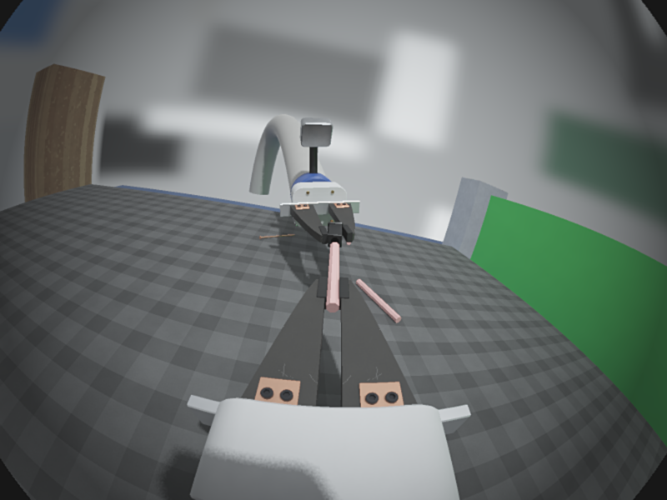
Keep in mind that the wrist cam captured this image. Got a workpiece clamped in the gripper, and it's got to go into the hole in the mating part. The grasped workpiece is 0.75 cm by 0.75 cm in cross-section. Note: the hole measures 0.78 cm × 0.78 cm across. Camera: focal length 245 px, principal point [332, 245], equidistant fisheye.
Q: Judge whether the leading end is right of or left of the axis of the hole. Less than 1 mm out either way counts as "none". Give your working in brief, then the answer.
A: Leading end at [334, 246], hole at [334, 241]
Gap along the axis ≈ 14.5 mm
Pushed straight in, it lands at [334, 239]
Its miss has a component of 0.1 px left
Scale that way ≈ 1.04 px/mm
Offset = 0.1 / 1.04 = 0.1 mm
Answer: none

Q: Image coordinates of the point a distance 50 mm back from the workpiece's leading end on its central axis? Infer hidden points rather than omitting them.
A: [333, 276]

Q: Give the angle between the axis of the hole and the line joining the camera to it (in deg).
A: 25 degrees

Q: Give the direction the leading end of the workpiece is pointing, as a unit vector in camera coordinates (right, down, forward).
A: [0.02, -0.43, 0.90]

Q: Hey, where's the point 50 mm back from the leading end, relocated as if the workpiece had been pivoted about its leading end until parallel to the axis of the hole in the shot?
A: [333, 276]
